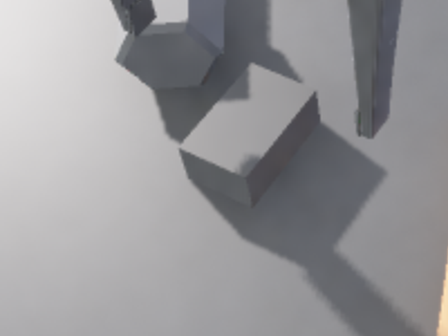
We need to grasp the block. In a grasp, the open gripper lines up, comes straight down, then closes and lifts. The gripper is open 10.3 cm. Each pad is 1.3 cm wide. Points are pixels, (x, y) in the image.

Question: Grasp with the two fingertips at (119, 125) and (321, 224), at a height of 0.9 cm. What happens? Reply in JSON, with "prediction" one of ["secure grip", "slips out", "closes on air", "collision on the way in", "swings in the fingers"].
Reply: {"prediction": "secure grip"}
